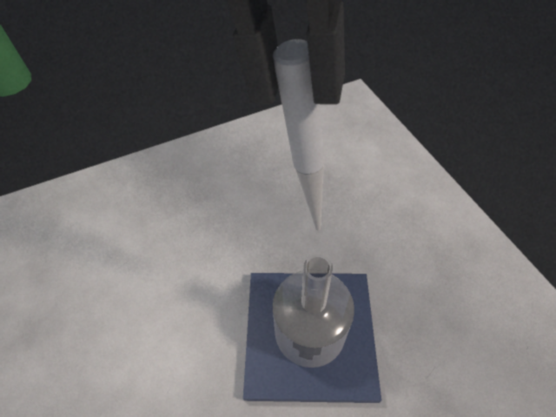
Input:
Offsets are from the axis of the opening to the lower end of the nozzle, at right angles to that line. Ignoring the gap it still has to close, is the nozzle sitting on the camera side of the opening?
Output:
No
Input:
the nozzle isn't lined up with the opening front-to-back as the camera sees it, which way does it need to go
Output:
forward, toward the camera
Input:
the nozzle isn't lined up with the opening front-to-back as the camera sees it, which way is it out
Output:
back, away from the camera
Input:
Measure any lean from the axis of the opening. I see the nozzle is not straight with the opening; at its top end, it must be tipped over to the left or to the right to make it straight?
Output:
It must be tipped to the right.
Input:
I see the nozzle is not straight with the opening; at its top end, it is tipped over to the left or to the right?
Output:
It is tipped to the left.
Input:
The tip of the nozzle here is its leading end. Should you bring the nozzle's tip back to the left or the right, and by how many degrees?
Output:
The left, 8°
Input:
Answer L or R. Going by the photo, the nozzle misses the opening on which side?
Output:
L
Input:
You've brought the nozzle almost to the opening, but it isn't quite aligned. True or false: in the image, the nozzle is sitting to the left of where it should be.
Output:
True
